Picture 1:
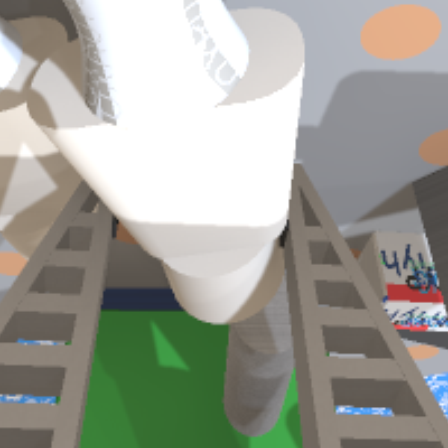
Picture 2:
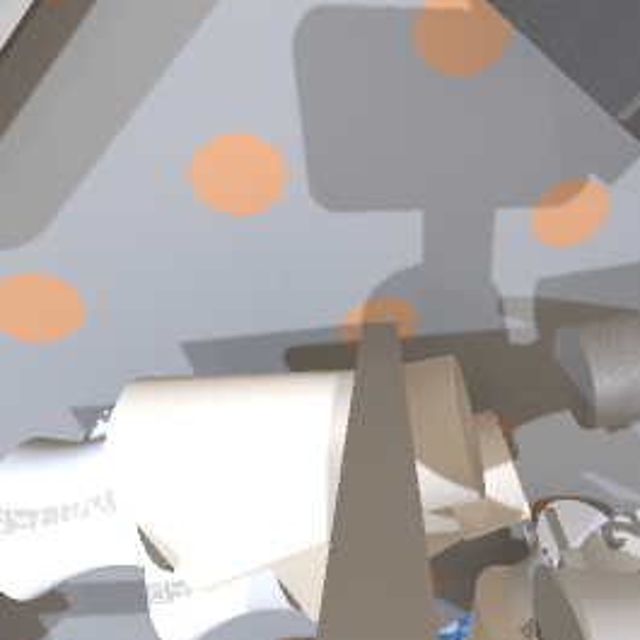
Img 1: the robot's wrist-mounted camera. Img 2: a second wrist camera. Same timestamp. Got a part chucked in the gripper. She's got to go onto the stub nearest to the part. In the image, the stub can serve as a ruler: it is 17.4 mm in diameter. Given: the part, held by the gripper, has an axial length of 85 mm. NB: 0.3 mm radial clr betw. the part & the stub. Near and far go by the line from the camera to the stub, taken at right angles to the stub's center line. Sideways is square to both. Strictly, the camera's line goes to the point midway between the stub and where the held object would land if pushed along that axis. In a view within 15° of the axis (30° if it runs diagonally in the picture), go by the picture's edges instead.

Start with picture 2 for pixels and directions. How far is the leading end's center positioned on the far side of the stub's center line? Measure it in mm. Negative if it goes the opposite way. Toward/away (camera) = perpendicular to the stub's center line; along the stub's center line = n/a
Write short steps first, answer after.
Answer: Picture 2: leading end at (468, 423), stub at (574, 376)
Picture 1: leading end at (227, 264), stub at (269, 310)
Let g be the gap along the axis, d the offset away from picture 2's camera, and s the offset downward in picture 2
s ≈ 4.4 mm
In picture 2 it looks 19.9 mm out along the axis: 0.95 g + 0.32 d - 0.01 s = 19.9
In picture 1 it looks -10.3 mm across the axis (right is positive): -0.92 d - 0.4 s = -10.3
Solving: g = 17.9 mm, d = 9.3 mm
Answer: +9.3
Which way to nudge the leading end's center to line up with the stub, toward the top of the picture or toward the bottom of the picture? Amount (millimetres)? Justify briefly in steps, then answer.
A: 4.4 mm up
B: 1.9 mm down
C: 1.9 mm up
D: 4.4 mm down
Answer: Leading end at (468, 423), stub at (574, 376)
Gap along the axis ≈ 17.9 mm
Pushed straight on, it lands at (564, 405)
Its miss has a component of 26.6 px toward the bottom of the picture
Scale that way ≈ 6.05 px/mm
Offset = 26.6 / 6.05 = 4.4 mm
Answer: A
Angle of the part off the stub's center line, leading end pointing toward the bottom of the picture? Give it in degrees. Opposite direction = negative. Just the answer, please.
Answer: -1
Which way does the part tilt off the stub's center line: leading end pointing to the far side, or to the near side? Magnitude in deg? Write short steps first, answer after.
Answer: If it were straight, the part would be seen about 81° from end-on
It's seen about 95° from end-on
Its back end leans 95 - 81 = 14° to the far side, so its leading end points to the near side
Answer: near side, 14°
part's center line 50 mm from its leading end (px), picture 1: (174, 91)
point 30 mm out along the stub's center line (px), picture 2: (401, 408)
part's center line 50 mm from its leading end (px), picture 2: (206, 478)
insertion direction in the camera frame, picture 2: [0.98, -0.14, 0.13]
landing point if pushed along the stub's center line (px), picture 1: (225, 299)
